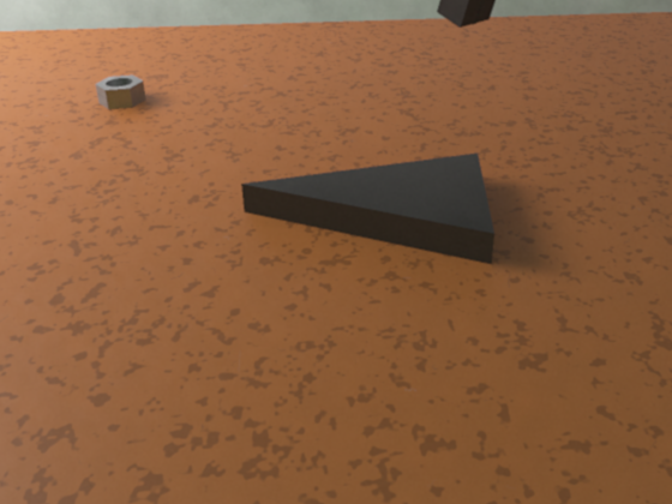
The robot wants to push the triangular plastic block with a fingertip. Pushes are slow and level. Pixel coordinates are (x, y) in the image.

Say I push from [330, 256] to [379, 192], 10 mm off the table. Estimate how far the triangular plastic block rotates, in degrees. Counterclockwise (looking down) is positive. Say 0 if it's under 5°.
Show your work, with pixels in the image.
In the image, it goes mostly up.
The center of mass is at [403, 201].
The push's line passes left of the center of mass.
Pushing up, left of the center of mass, turns it clockwise.
Answer: -30
